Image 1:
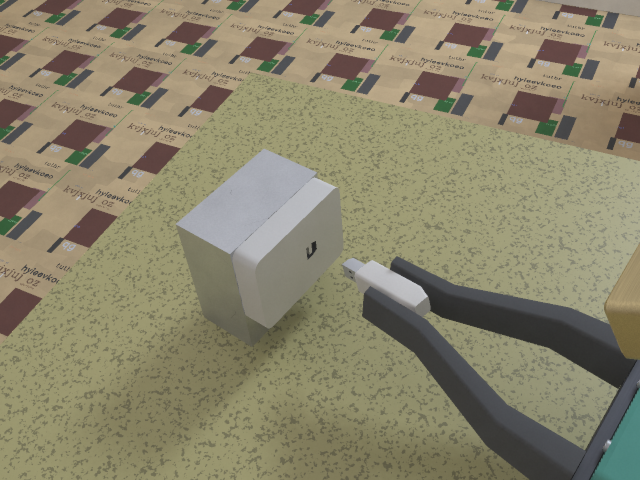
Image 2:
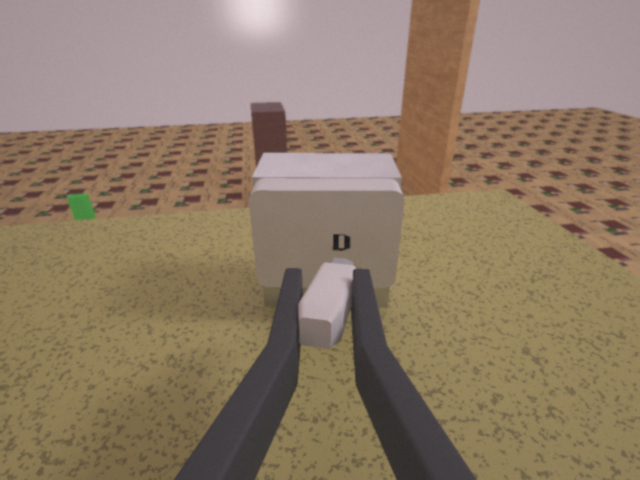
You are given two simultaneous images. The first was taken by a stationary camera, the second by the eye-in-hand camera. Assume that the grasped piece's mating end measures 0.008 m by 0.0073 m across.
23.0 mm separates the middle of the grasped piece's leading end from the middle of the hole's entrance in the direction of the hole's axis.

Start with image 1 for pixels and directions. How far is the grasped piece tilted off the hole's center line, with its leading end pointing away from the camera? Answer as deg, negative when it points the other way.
+17

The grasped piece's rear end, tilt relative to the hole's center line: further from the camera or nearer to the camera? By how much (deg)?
nearer, 17°

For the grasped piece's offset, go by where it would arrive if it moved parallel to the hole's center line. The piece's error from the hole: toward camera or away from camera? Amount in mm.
Toward camera, 2 mm.

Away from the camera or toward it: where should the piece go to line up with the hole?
Away from it

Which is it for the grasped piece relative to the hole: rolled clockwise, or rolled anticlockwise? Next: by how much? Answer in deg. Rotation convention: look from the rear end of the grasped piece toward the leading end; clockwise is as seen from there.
0°

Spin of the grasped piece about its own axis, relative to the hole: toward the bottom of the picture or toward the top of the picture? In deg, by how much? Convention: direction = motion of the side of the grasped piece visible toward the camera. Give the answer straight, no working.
0°

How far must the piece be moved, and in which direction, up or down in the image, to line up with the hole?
1 mm down

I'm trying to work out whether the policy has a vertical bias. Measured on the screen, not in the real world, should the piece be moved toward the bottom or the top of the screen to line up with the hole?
Bottom
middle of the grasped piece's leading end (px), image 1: (348, 266)
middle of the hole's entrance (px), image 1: (311, 249)
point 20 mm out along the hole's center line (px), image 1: (343, 266)
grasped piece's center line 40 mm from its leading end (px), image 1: (407, 299)
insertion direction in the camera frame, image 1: [-0.79, -0.39, 0.46]
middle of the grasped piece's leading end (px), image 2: (343, 267)
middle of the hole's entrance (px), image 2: (341, 242)
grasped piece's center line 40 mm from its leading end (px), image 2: (322, 316)
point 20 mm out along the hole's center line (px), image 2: (343, 267)
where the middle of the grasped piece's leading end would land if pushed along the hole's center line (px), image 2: (341, 238)
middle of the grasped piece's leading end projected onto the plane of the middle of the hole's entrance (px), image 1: (311, 247)
